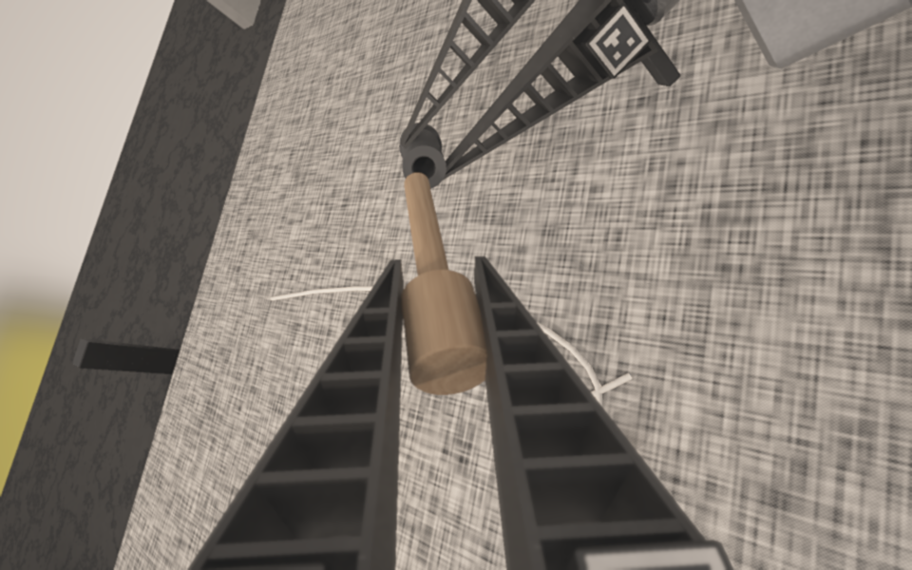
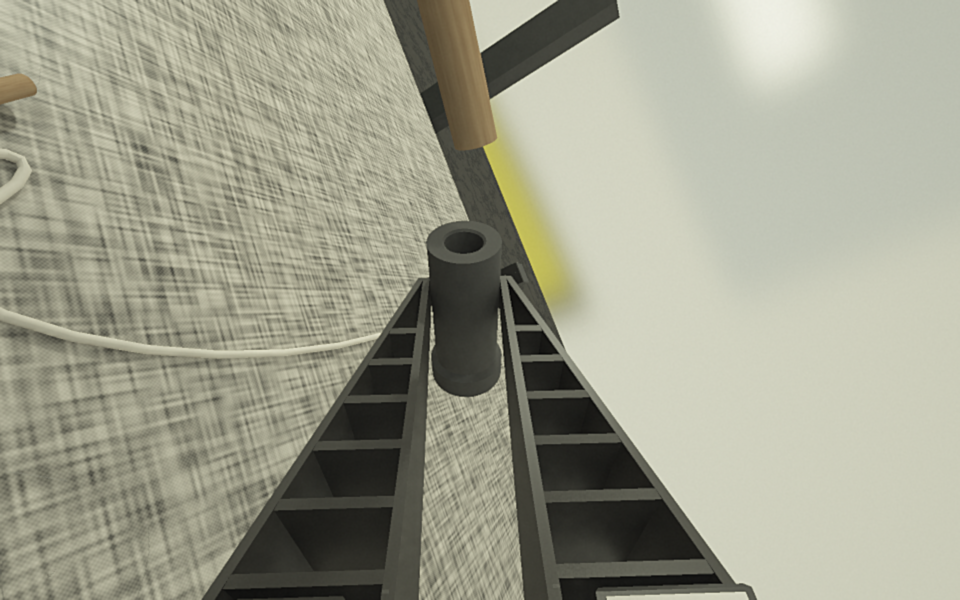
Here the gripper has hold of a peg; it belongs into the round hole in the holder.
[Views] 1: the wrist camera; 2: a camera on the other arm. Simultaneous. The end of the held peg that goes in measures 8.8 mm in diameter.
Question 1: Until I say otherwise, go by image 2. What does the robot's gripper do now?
Swing the peg's rear end 13 deg right and 9 deg to the near side, pivoting on its tip. Move the peg 2.7 mm left and 2.3 mm to the near side. Then guide it straight in.
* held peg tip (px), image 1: [416, 184]
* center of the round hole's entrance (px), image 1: [424, 168]
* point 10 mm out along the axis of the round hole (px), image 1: [425, 175]
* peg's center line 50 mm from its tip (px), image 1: [435, 284]
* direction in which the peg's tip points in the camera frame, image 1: [-0.16, -0.70, 0.70]
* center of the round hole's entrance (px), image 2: [464, 240]
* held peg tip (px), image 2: [475, 142]
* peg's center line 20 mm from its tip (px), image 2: [449, 29]
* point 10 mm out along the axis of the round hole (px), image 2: [463, 201]
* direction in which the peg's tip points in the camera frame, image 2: [0.23, 0.82, 0.53]
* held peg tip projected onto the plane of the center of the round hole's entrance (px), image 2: [475, 234]
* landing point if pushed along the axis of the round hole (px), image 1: [415, 168]

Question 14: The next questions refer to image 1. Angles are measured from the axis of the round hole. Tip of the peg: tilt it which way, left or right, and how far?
4° to the right

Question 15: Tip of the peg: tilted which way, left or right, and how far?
4° to the left
